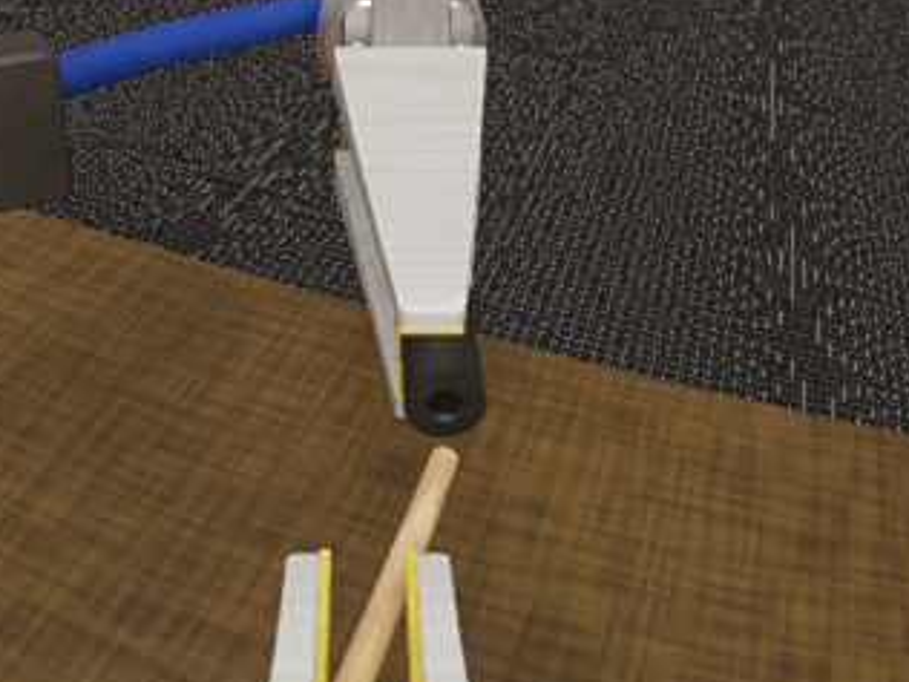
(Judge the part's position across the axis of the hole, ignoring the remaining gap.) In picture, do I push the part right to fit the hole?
Yes
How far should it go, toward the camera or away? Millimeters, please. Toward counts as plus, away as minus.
+4.4 mm
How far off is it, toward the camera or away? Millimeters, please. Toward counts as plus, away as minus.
-4.4 mm
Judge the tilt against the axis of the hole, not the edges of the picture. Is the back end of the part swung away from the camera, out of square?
No
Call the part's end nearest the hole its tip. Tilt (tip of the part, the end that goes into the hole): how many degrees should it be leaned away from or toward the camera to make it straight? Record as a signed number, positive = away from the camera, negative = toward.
-10°
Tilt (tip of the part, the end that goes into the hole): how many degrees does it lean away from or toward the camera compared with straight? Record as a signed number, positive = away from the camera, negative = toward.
10°
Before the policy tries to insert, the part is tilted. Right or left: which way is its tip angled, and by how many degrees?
Right, 15 degrees
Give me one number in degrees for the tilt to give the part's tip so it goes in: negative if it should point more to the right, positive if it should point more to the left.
+15°
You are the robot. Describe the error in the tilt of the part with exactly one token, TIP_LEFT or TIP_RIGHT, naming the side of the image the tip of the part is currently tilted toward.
TIP_RIGHT
